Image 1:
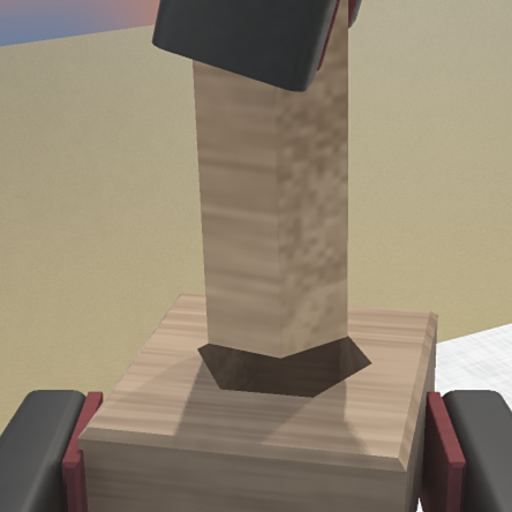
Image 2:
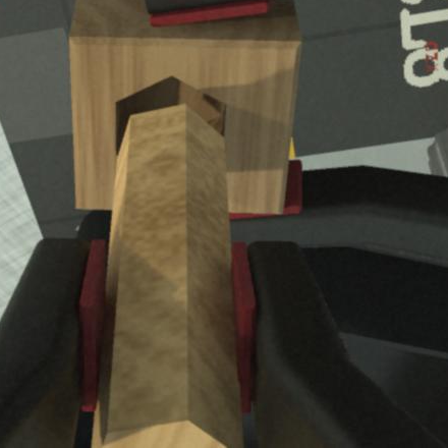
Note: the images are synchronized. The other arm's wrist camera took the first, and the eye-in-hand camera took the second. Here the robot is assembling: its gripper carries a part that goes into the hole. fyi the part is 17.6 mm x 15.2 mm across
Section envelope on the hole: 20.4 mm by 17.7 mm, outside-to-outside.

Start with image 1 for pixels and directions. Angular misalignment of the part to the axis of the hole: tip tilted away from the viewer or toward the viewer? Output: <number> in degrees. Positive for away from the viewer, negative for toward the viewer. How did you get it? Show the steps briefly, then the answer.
If it were straight, the part would be seen about 64° from end-on
It's seen about 64° from end-on
Its tail end leans 64 - 64 = 0°
Final answer: 0

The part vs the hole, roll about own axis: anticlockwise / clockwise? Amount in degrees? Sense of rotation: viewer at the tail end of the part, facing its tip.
clockwise, 14°

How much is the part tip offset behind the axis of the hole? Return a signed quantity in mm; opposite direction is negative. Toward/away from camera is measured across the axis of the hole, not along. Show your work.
Image 1: tip at [275, 322], hole at [283, 356]
Image 2: tip at [170, 148], hole at [170, 130]
Let g be the gap along the axis, d the offset away from image 1's camera, and s the offset to the right in image 1
s ≈ -0.8 mm
In image 1 it looks 3.8 mm out along the axis: 0.89 g + 0.46 d = 3.8
In image 2 it looks 0.1 mm across the axis (right is positive): -0.98 d - 0.21 s = 0.1
Solving: g = 4.2 mm, d = 0.1 mm
Final answer: +0.1
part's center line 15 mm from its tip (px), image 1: [272, 195]
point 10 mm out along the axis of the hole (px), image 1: [281, 275]
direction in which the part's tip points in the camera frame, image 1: [0.03, 0.91, 0.42]
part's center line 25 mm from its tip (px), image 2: [168, 251]
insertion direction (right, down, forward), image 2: [0.02, -0.58, 0.81]
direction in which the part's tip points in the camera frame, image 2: [0.02, -0.59, 0.81]
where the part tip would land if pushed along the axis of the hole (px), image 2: [170, 134]
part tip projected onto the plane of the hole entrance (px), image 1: [276, 355]

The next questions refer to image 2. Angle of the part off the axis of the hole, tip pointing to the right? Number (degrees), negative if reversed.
0

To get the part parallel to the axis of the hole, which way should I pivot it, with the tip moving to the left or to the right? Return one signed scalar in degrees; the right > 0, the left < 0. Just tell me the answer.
0
